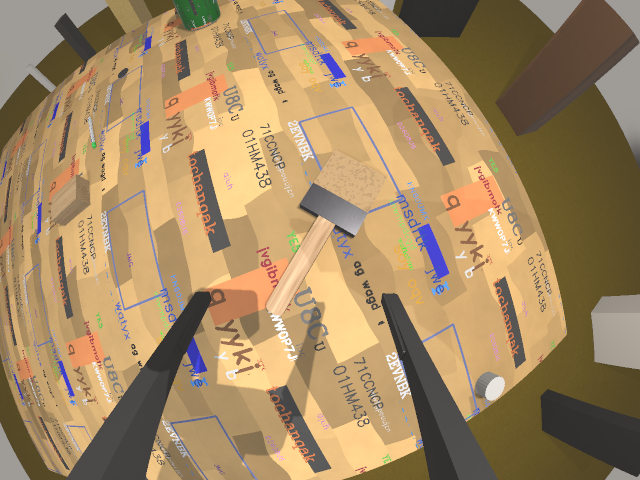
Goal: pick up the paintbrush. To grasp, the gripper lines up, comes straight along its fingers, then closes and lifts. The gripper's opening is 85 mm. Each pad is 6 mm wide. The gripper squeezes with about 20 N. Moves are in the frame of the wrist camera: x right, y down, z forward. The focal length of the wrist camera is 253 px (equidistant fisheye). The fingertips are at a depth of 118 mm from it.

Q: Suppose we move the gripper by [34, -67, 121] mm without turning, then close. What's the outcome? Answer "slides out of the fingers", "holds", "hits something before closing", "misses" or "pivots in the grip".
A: misses

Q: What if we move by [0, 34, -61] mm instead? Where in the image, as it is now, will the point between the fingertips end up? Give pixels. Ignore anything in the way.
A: [278, 445]

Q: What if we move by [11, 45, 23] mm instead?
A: [316, 361]

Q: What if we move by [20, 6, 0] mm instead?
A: [336, 310]

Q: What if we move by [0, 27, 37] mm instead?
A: [300, 325]

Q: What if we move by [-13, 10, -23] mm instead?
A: [257, 334]

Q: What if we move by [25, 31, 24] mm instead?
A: [340, 339]

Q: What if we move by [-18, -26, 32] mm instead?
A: [270, 243]

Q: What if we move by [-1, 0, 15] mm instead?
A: [295, 292]
